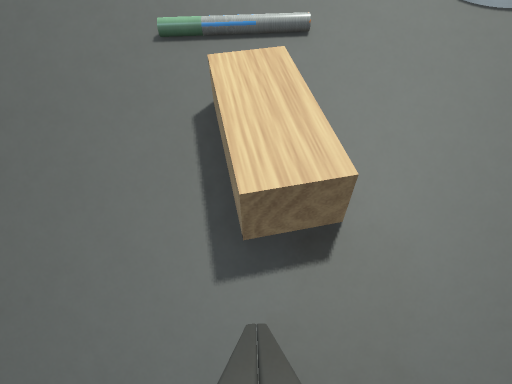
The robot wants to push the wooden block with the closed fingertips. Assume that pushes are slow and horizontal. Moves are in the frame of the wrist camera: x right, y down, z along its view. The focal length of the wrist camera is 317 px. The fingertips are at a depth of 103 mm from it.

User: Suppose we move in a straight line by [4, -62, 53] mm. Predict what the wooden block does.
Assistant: It slides along with almost no turn.
